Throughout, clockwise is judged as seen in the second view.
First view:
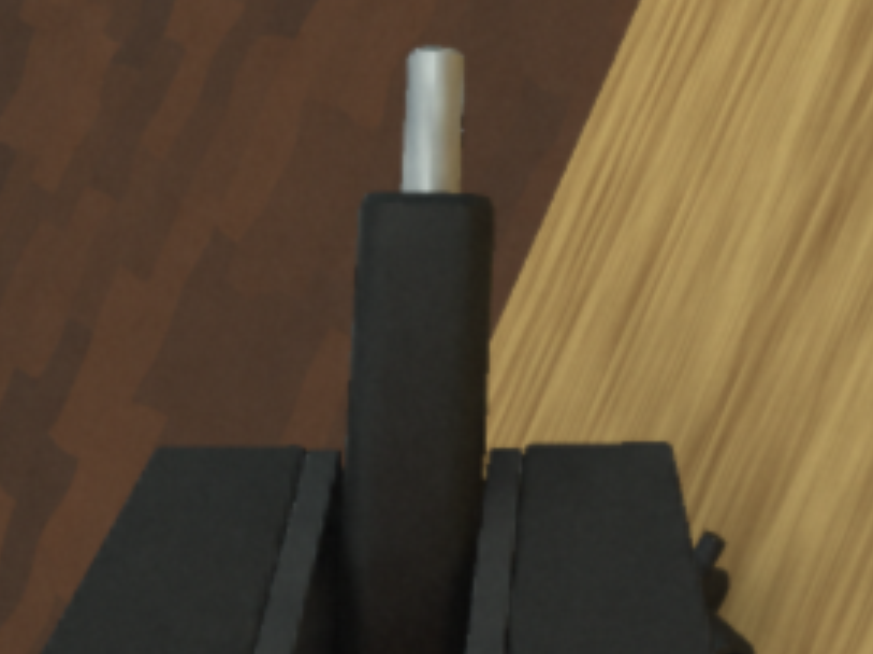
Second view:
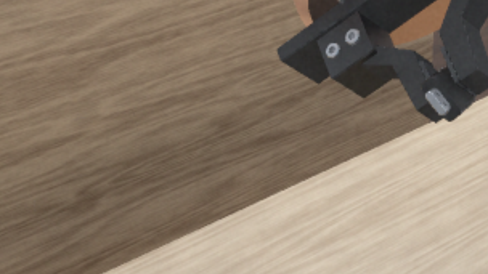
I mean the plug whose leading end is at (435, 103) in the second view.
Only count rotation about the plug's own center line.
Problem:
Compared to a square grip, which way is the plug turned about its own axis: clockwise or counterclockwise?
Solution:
counterclockwise
